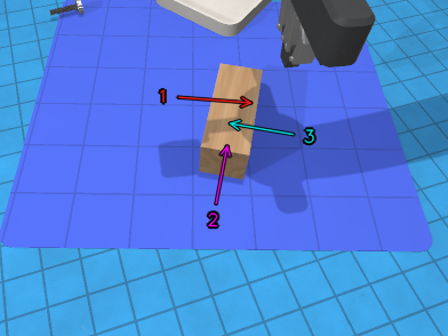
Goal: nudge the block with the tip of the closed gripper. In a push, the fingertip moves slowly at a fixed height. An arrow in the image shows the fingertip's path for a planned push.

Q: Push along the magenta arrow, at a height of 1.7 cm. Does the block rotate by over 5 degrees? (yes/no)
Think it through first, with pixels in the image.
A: The push goes from [216, 204] to [227, 146].
In the image, it goes mostly up.
The center of mass is at [231, 119].
The push's line passes through the center of mass.
Pushing up, through the center of mass, slides it with almost no turn.
Answer: no
